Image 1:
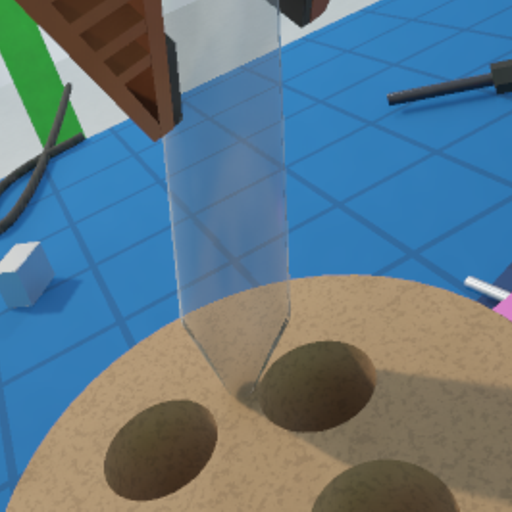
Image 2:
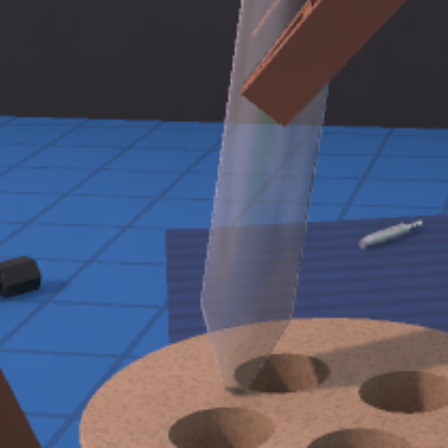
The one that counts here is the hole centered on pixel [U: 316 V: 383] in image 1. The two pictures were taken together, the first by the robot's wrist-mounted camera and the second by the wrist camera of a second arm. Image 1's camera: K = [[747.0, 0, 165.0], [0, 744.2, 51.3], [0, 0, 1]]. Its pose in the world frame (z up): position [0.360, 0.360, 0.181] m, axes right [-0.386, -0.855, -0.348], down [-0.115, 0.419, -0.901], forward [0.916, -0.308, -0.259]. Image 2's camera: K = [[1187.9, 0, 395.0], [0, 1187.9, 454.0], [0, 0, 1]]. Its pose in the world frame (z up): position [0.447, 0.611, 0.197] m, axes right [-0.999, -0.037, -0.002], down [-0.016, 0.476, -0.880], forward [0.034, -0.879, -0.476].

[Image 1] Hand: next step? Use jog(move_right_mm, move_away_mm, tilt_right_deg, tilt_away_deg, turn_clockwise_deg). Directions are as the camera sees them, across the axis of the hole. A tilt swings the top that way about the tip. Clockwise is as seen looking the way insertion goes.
jog(16.3, -6.6, -15, 6, 0)
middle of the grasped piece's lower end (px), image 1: (240, 388)
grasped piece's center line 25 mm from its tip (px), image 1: (234, 298)
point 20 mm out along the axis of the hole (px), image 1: (288, 310)
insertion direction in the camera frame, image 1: [0.35, 0.90, 0.26]
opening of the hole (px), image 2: (282, 372)
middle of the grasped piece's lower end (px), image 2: (234, 389)
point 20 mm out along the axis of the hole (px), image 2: (278, 305)
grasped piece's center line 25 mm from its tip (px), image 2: (248, 298)
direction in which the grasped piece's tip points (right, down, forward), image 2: [-0.18, 0.94, 0.28]
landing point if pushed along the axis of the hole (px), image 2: (234, 393)
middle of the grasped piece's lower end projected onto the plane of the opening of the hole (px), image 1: (241, 391)

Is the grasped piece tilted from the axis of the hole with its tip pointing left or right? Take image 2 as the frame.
left

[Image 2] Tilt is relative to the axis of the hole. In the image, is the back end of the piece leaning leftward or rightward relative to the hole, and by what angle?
Rightward, 12°
